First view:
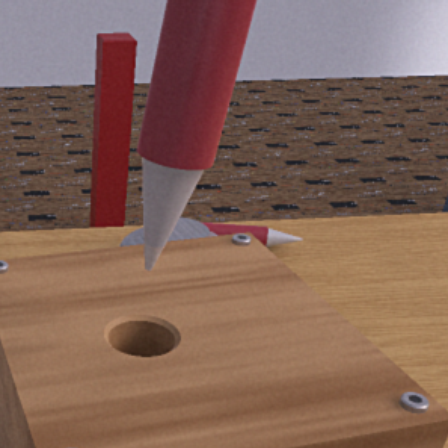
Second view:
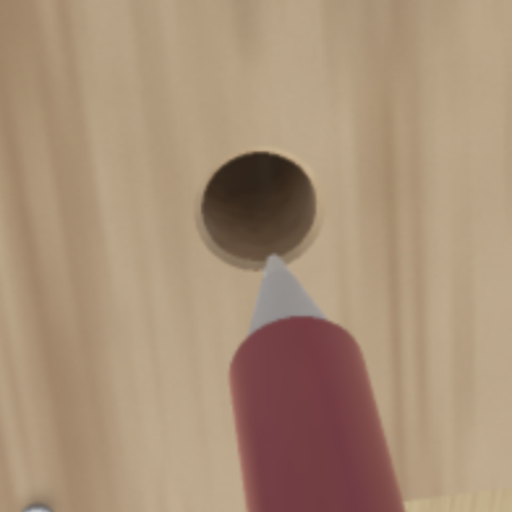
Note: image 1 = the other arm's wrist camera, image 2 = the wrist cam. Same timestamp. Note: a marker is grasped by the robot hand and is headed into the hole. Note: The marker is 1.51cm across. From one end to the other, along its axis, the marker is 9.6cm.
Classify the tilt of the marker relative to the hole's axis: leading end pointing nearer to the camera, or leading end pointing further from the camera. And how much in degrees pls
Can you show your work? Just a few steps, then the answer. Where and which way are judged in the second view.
If it were straight, the marker would be seen about 24° from end-on
It's seen about 31° from end-on
Its rear end leans 31 - 24 = 7° further from the camera, so its leading end points nearer to the camera
Answer: Nearer, 7°
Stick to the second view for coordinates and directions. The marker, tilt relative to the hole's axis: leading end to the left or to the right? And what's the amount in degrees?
Right, 2°
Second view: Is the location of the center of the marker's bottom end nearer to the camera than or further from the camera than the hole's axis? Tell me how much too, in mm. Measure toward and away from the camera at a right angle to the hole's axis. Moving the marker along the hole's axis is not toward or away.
0.0 mm
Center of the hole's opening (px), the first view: [142, 334]
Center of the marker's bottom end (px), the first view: [148, 268]
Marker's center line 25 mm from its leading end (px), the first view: [175, 154]
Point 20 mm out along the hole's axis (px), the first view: [149, 256]
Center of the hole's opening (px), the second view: [260, 210]
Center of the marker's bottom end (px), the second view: [273, 260]
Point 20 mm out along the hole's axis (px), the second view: [277, 269]
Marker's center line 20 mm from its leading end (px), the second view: [292, 350]
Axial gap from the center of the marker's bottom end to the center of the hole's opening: 17.0 mm
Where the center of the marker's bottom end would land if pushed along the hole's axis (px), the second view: [259, 210]
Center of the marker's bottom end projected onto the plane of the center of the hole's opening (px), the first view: [142, 334]
